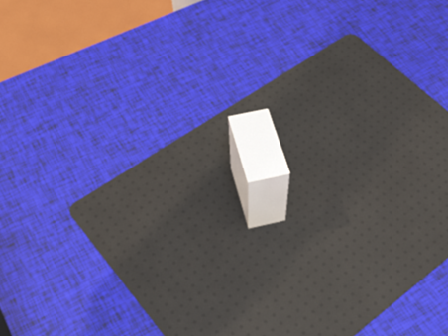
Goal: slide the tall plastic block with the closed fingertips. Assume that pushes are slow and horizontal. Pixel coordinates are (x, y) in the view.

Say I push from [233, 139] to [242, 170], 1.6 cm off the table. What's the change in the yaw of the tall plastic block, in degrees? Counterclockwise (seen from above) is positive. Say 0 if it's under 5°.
11
